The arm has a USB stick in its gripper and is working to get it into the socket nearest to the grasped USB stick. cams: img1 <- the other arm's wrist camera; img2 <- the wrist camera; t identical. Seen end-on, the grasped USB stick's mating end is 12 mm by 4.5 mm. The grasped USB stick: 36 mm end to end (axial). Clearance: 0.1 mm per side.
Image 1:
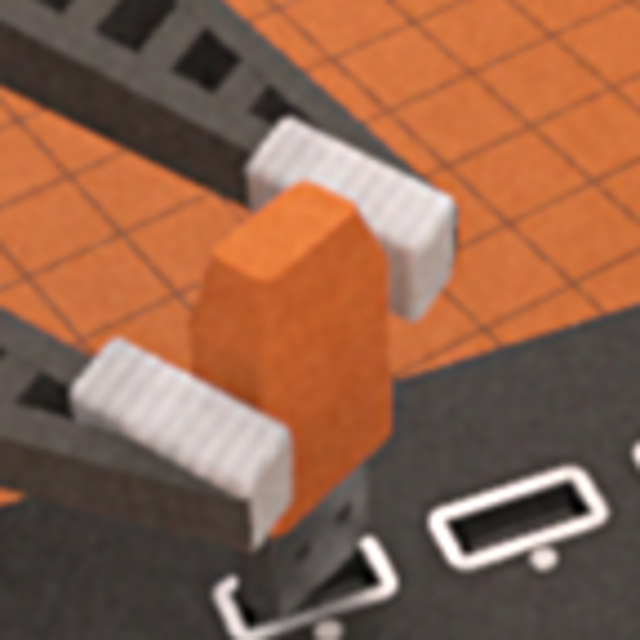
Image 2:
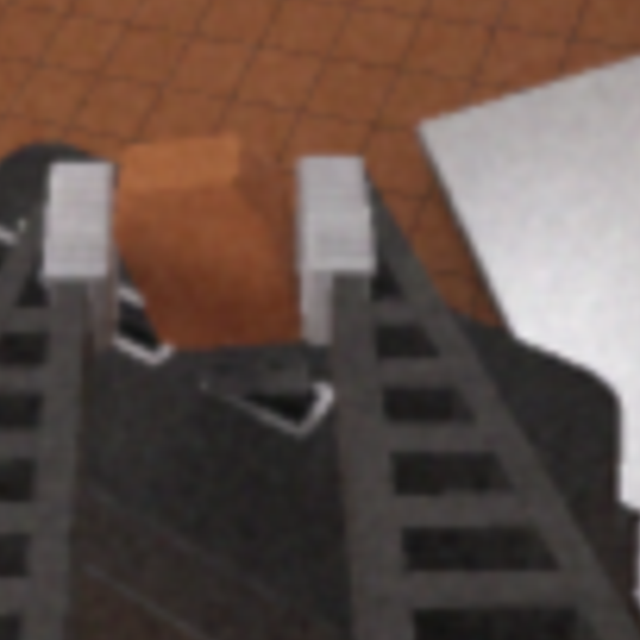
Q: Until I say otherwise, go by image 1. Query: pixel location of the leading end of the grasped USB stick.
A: [303, 569]
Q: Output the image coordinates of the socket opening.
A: [305, 588]
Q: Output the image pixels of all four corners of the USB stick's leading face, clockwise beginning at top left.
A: [235, 600], [327, 514], [370, 538], [279, 625]
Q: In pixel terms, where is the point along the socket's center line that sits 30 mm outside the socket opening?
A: [284, 331]
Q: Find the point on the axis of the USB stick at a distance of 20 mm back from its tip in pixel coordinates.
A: [294, 392]
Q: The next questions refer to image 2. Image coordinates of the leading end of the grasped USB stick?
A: [261, 376]
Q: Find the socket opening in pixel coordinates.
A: [265, 387]
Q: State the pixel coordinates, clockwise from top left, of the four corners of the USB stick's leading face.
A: [208, 361], [317, 355], [316, 391], [205, 397]
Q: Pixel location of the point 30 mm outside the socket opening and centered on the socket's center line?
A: [216, 217]
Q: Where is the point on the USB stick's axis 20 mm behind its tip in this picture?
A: [220, 269]
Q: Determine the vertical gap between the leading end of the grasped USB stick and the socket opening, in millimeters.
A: 2.5
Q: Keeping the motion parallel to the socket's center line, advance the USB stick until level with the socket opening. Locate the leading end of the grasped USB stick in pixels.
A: [264, 388]
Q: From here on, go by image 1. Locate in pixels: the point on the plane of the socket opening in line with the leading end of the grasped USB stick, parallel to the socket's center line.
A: [305, 588]
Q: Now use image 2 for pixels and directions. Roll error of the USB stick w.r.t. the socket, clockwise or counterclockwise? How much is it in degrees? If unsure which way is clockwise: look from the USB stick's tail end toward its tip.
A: 30° counterclockwise
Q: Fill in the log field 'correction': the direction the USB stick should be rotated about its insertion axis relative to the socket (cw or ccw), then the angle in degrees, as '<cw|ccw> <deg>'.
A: cw 30
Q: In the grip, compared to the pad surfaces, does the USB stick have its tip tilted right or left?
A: right
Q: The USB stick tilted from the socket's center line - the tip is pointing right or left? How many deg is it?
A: 3° right
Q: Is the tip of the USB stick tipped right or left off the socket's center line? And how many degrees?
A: 3° right
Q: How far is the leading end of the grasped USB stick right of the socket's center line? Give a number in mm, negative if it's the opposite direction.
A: 0.0
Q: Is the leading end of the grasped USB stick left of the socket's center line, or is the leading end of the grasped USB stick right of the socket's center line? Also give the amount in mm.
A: 0.0 mm
